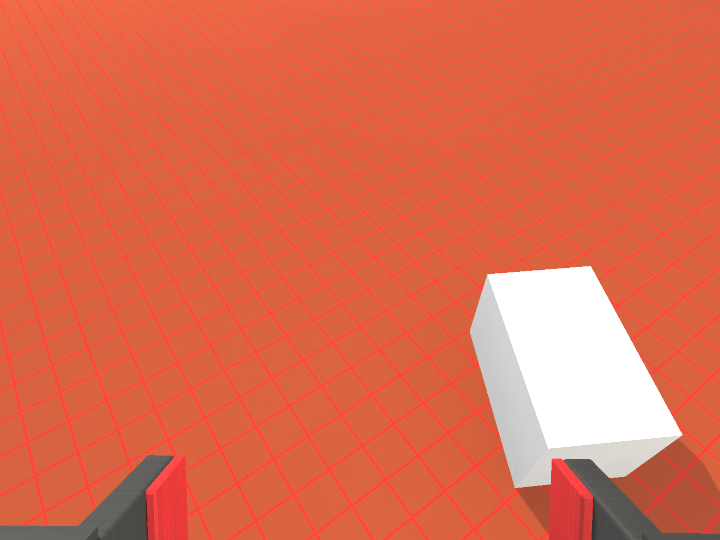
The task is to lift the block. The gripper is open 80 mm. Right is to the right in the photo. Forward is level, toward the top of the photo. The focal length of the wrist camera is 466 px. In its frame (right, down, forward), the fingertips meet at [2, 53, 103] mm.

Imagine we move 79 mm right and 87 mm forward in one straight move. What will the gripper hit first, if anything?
The block
